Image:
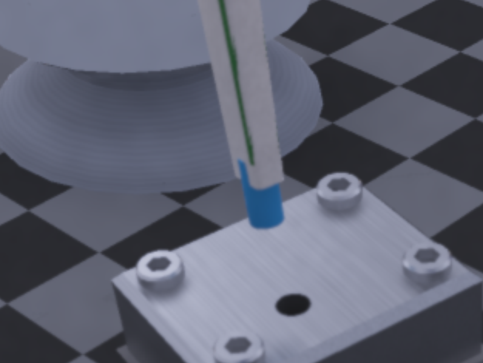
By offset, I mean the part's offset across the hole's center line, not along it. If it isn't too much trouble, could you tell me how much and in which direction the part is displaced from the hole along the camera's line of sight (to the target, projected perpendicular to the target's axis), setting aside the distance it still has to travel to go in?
2 mm away from the camera
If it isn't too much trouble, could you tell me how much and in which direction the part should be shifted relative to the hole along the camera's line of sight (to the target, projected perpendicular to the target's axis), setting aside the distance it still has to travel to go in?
2 mm toward the camera
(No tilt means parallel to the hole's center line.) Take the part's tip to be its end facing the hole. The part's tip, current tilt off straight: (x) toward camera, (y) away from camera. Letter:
x
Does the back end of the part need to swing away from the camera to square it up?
No
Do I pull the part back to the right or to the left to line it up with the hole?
right
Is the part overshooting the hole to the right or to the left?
left
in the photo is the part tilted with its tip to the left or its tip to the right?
right
